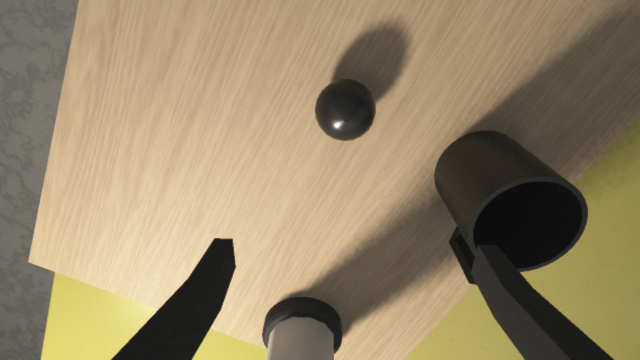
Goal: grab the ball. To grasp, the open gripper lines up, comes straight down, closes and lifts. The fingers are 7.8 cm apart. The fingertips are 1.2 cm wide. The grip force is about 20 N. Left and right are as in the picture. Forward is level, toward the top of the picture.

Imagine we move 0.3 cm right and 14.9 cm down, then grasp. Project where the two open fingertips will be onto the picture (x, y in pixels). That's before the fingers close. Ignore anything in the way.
(288, 118) and (400, 121)

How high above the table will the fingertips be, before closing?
5.4 cm

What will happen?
The fingers miss it, and close on air.
